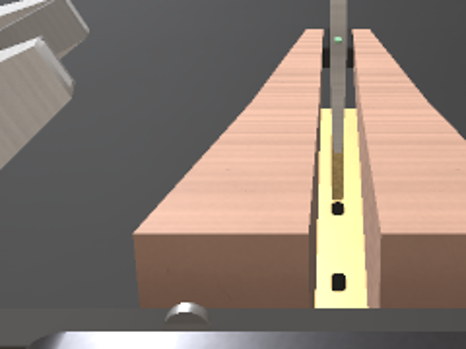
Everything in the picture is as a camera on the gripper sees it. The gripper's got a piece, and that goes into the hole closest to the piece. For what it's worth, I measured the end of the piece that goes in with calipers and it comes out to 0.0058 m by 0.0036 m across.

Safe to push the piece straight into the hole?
Yes. It's lined up and straight, so slide it straight in.
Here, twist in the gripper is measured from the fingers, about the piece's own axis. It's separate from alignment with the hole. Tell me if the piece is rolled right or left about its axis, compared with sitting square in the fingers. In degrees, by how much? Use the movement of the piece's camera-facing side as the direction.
Hard to tell from this view: probably between 17° left and 19° right. I'd look again from closer, or from another side.
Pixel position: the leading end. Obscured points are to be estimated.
(337, 194)
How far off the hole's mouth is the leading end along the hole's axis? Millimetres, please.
4.8 mm
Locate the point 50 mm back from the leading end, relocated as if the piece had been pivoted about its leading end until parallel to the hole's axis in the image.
(337, 36)
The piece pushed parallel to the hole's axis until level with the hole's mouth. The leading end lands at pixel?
(337, 208)
